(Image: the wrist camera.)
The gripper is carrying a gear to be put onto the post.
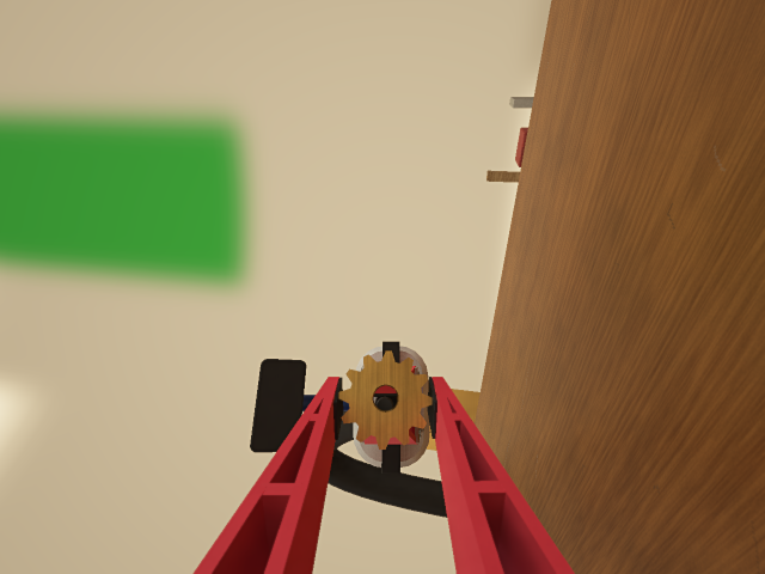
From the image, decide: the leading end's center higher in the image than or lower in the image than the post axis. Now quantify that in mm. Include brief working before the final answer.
Leading end at [385, 398], post at [384, 406]
Gap along the axis ≈ 0.9 mm
Pushed straight on, it lands at [385, 398]
Its miss has a component of 7.7 px up in the image
Scale that way ≈ 2.67 px/mm
Offset = 7.7 / 2.67 = 2.9 mm
Answer: higher, 2.9 mm
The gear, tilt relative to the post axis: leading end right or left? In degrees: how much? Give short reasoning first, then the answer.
Leading end at [385, 398]
10 mm back along its center line: [385, 398]
If it were straight, that would be at [384, 398]
The difference has a component of 1.1 px right
At about 2.73 px/mm, that's 1.1 / 2.73 = 0.4 mm
Its rear end leans asin(0.4 / 10) = 2° that way, so its leading end points left
Answer: left, 2°
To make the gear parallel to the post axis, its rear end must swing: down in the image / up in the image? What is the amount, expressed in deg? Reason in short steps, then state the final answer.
Leading end at [385, 398]
10 mm back along its center line: [385, 398]
If it were straight, that would be at [384, 398]
The difference has a component of 0.2 px down in the image
At about 2.87 px/mm, that's 0.2 / 2.87 = 0.1 mm
Its rear end leans asin(0.1 / 10) = 1° that way, so its leading end points up in the image
Answer: up, 1°
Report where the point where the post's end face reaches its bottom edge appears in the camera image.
[384, 413]
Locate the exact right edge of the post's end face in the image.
[392, 406]
